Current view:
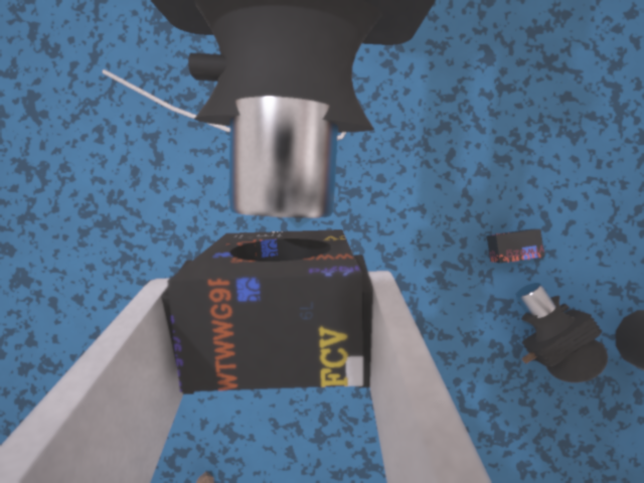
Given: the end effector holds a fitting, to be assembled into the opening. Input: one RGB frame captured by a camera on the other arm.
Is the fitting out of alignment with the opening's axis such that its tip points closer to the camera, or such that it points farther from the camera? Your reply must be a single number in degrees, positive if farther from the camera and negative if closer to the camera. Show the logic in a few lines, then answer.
Tip at [281, 213]
30 mm back along its center line: [286, 71]
If it were straight, that would be at [274, 68]
The difference has a component of 2.1 px farther from the camera
At about 1.16 px/mm, that's 2.1 / 1.16 = 1.8 mm
Its rear end leans asin(1.8 / 30) = 3° that way, so its tip points closer to the camera
So: -3

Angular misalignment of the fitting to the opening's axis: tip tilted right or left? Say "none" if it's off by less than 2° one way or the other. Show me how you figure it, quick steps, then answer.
Tip at [281, 213]
30 mm back along its center line: [286, 71]
If it were straight, that would be at [274, 68]
The difference has a component of 12.5 px right
At about 4.81 px/mm, that's 12.5 / 4.81 = 2.6 mm
Its rear end leans asin(2.6 / 30) = 5° that way, so its tip points left
So: left

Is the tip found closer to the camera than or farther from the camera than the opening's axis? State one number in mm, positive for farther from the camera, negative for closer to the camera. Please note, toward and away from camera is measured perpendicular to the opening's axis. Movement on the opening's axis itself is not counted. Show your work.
Tip at [281, 213], opening at [281, 248]
Gap along the axis ≈ 8.4 mm
Pushed straight in, it lands at [283, 250]
Its miss has a component of 1.8 px closer to the camera
Scale that way ≈ 0.97 px/mm
Offset = 1.8 / 0.97 = 1.9 mm
So: -1.9
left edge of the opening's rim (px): [230, 251]
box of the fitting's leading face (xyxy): [231, 209, 330, 217]
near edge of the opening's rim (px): [281, 261]
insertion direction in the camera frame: [0.03, 0.98, 0.20]
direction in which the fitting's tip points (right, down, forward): [-0.05, 0.99, 0.13]
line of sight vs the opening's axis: 77°
